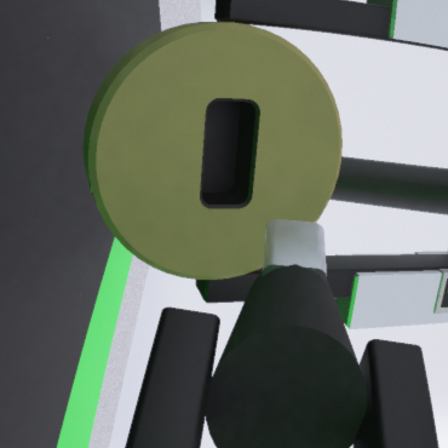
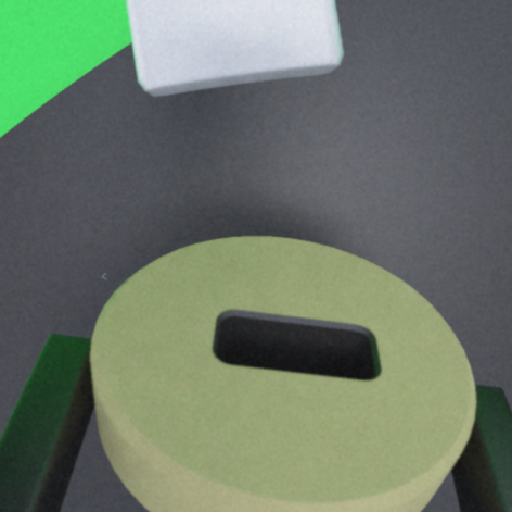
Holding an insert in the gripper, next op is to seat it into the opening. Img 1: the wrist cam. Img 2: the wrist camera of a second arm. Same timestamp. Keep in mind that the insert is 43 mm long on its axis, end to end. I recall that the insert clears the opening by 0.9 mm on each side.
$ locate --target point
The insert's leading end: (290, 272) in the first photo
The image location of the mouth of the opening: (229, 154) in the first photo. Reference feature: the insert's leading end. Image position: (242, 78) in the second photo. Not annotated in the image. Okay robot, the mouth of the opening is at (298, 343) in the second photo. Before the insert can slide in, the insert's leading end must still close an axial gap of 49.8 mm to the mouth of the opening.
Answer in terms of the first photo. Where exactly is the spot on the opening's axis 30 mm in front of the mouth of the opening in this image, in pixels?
(267, 180)

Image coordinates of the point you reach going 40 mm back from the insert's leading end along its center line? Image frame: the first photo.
(285, 403)

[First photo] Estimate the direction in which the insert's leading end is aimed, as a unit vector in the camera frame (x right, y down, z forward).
[0.11, -0.61, 0.78]

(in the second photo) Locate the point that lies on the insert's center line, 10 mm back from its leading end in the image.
(232, 15)

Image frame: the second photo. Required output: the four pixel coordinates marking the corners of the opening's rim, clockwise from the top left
(222, 310), (370, 328), (378, 378), (215, 359)

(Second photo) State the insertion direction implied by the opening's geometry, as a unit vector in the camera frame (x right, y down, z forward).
[-0.07, 0.76, 0.65]

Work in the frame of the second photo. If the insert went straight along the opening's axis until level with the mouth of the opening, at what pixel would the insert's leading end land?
(215, 332)

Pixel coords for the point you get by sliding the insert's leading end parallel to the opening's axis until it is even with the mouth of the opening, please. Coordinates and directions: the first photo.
(224, 208)

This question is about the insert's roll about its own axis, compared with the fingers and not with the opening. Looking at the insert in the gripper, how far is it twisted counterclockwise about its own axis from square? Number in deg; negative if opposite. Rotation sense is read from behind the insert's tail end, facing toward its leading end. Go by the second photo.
5

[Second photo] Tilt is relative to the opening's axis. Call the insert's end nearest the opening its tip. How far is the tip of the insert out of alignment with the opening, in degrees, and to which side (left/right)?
16 degrees, right

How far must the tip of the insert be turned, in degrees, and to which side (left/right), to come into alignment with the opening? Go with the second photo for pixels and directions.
16 degrees, left

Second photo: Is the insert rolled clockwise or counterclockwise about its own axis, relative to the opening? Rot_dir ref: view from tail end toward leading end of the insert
counterclockwise

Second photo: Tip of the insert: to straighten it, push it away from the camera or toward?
Away

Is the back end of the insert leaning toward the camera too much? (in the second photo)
No

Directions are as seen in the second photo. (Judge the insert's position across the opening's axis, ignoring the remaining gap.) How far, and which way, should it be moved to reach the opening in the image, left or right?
16 mm right

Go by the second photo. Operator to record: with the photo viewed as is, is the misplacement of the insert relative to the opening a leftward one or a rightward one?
Leftward

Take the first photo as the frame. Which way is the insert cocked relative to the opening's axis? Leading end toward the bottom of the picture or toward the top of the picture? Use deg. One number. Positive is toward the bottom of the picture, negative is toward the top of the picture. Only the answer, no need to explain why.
-13

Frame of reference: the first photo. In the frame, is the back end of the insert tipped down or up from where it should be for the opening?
down
